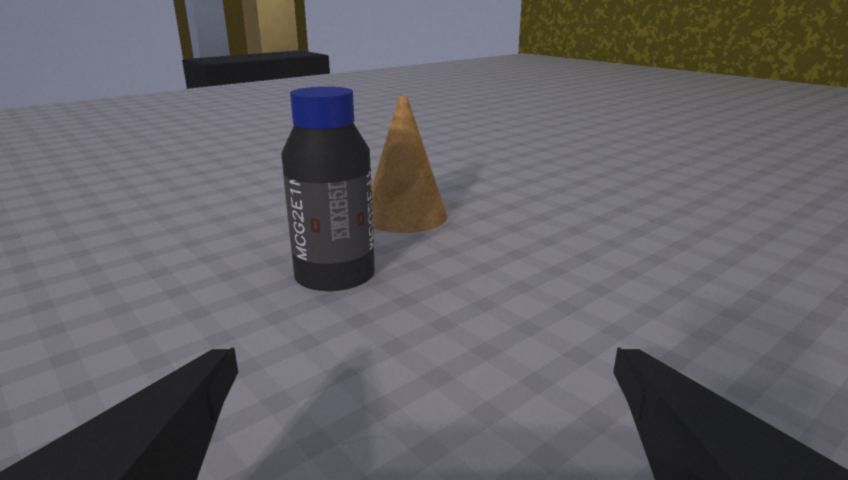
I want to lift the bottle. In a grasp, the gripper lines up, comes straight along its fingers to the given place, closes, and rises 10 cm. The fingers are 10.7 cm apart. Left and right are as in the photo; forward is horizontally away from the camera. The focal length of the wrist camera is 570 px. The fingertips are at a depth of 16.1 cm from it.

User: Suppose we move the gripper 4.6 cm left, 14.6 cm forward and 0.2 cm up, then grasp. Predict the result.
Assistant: It's held firmly, and lifts cleanly.

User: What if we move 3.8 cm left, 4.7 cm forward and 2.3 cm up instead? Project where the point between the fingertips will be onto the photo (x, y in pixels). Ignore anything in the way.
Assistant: [313, 221]

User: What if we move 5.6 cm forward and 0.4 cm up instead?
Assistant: [425, 260]

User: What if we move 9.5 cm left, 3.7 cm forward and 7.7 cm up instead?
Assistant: [94, 62]

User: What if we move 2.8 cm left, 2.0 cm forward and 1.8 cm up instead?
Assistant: [333, 272]

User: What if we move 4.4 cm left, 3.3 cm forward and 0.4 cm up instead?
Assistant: [293, 290]

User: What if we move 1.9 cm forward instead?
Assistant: [426, 323]

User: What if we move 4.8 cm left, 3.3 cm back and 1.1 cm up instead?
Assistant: [211, 406]
